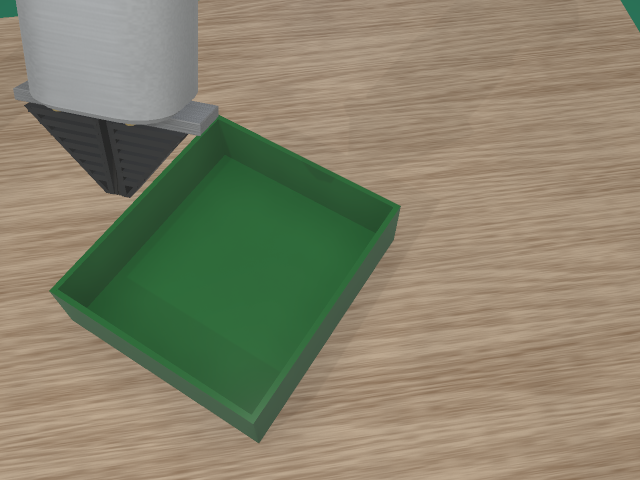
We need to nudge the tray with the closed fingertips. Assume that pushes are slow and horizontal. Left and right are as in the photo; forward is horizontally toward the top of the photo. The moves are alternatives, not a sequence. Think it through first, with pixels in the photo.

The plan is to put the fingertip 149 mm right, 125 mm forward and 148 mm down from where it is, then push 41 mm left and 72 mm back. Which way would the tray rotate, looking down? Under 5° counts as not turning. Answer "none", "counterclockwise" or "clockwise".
Center of mass: [237, 268]
Path: [379, 172] to [329, 248]
Looking along the push, its line passes 50 mm left of the center of mass.
Pushing on the left turns it clockwise.
Answer: clockwise

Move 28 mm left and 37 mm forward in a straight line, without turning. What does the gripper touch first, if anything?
Path of the gripper's tip: [124, 189] to [83, 132]
Height above the table: 163 mm to 163 mm
Nothing is in the way.
Answer: Nothing

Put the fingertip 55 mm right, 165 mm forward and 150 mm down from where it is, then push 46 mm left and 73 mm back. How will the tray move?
Center of mass: [237, 268]
Path: [266, 135] to [203, 207]
Looking along the push, its line passes 55 mm right of the center of mass.
Pushing on the right turns it counterclockwise.
Answer: It slides, and turns counterclockwise by about 20° (seen from above).

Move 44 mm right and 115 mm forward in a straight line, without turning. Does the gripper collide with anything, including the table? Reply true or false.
Path of the gripper's tip: [124, 189] to [227, 34]
Height above the table: 163 mm to 163 mm
Nothing is in the way.
Answer: false
